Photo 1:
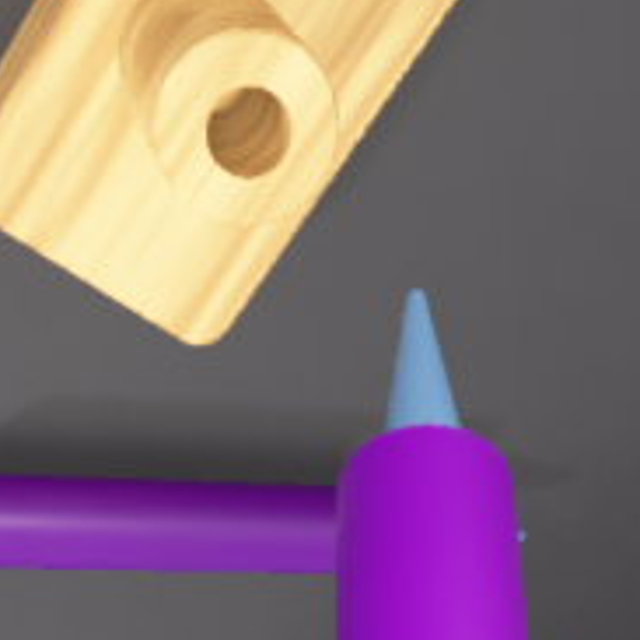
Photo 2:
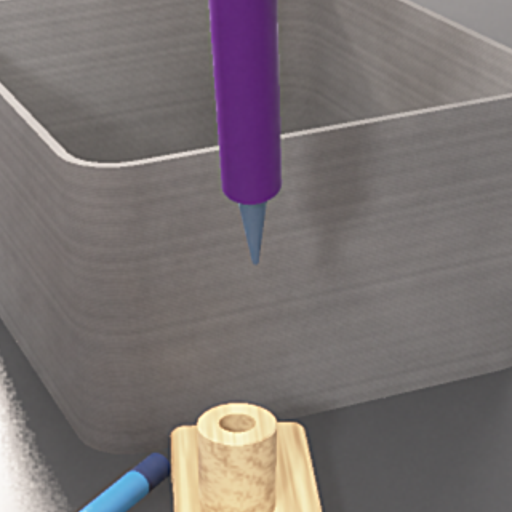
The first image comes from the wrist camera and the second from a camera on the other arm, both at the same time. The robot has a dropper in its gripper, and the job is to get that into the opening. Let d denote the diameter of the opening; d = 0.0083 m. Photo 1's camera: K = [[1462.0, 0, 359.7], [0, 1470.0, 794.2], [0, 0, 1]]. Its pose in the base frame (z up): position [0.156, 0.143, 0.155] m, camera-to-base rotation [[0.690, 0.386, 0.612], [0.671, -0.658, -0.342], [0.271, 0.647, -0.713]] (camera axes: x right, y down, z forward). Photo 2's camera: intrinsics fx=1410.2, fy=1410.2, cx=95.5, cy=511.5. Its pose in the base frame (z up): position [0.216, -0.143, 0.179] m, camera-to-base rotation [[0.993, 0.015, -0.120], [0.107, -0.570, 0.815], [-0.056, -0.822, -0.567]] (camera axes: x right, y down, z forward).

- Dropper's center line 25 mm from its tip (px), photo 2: (251, 170)
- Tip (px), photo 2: (255, 262)

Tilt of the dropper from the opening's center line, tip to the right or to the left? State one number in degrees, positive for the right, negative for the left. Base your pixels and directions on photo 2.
2.5

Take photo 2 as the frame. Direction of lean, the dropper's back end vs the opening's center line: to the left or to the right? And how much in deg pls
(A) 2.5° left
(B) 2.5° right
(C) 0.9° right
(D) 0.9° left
A
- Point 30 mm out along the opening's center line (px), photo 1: (331, 257)
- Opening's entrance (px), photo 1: (249, 133)
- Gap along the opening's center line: 37.7 mm
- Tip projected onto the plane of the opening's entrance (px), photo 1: (297, 134)
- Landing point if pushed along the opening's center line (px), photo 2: (254, 416)

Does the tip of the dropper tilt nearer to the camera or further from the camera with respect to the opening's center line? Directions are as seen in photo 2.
Further
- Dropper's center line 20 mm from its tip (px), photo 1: (424, 478)

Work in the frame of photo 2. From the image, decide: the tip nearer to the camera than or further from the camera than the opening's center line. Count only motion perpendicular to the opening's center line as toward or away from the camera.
Further

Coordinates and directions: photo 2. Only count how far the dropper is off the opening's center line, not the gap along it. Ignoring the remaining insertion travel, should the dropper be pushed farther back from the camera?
No.
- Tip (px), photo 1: (416, 297)
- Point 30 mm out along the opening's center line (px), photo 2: (237, 301)
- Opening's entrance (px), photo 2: (237, 422)
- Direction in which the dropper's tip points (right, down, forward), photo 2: [0.13, 0.58, 0.80]

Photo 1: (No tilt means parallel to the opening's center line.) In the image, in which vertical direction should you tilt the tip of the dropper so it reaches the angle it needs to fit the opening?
Down

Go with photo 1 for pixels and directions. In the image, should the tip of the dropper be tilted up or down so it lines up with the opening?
down
